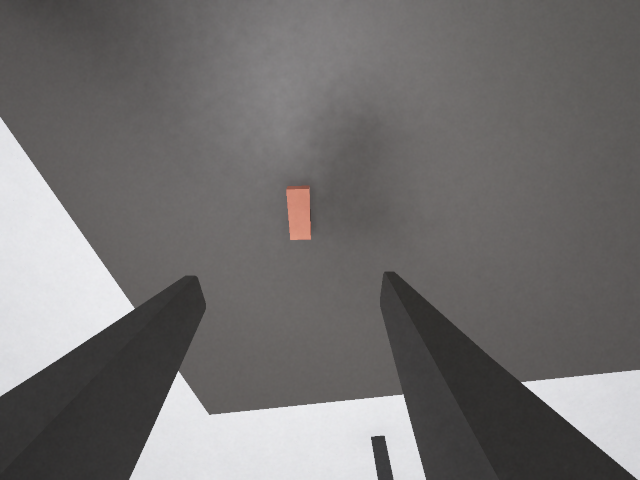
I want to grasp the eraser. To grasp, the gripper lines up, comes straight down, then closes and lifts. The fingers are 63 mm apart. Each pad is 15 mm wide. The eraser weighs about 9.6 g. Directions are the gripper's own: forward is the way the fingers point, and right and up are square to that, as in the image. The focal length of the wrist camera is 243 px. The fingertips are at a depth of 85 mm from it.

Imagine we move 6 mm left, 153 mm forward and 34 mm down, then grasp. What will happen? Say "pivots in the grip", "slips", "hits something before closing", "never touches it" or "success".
success

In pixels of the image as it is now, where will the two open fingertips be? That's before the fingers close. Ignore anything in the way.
(269, 215) and (334, 214)

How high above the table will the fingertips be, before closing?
5 mm

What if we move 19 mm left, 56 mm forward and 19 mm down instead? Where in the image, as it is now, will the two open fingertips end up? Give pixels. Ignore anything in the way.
(217, 254) and (323, 252)

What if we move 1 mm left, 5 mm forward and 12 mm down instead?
(212, 307) and (372, 303)

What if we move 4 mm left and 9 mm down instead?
(195, 309) and (366, 306)

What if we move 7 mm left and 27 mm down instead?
(199, 343) and (356, 340)

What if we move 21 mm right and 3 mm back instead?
(258, 296) and (444, 292)

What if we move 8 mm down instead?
(207, 308) and (379, 305)

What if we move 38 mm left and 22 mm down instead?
(118, 335) and (279, 332)
